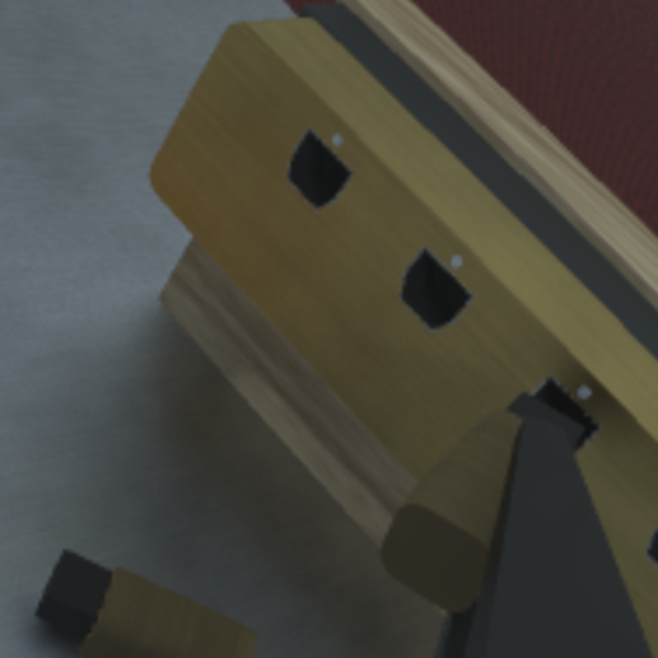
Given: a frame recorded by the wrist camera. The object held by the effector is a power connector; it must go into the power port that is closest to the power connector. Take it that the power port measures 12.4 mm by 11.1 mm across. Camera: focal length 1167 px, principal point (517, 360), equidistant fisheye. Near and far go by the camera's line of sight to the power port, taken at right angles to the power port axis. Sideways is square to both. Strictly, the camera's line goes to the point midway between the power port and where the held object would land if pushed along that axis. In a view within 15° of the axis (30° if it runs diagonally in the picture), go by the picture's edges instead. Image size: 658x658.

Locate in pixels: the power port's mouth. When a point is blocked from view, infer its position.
(556, 421)

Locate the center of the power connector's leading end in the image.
(542, 433)

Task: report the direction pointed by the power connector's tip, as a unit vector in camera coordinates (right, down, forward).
[0.38, -0.37, 0.85]

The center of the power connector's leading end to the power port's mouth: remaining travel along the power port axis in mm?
9.1 mm

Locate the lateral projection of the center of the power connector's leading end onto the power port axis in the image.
(533, 439)

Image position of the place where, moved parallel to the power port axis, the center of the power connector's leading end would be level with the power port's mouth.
(565, 415)

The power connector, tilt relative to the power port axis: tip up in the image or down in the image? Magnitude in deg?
up, 7°

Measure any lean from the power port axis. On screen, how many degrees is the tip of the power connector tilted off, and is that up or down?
7°, up

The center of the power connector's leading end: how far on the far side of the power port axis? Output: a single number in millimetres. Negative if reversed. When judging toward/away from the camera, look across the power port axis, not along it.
-2.3

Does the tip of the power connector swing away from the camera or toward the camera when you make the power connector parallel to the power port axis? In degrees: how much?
toward, 1°

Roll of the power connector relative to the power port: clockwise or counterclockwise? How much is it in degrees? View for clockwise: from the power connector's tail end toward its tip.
counterclockwise, 14°
